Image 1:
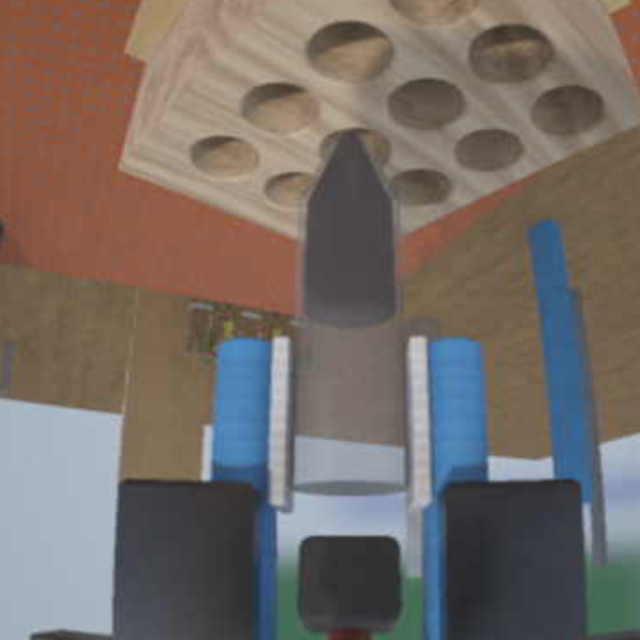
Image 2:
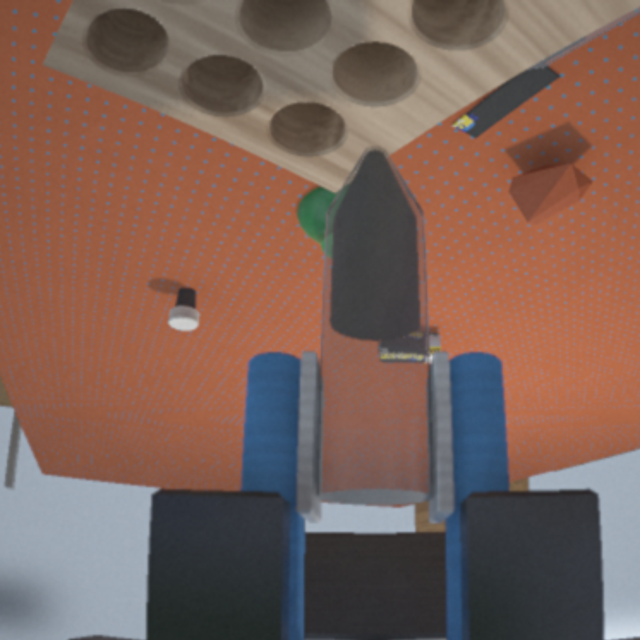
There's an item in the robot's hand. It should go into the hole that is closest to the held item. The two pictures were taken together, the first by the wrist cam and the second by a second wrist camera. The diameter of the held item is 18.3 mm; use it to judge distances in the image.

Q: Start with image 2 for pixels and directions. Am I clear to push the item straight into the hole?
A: Yes. It's lined up and straight, so slide it straight in.
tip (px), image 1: [349, 136]
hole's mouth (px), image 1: [349, 55]
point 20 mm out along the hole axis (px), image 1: [349, 120]
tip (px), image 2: [375, 152]
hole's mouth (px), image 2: [375, 75]
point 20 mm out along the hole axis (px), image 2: [375, 138]
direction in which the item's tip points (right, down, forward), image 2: [0.00, -0.96, 0.29]
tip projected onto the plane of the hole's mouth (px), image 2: [375, 75]
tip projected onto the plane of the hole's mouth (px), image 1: [349, 55]
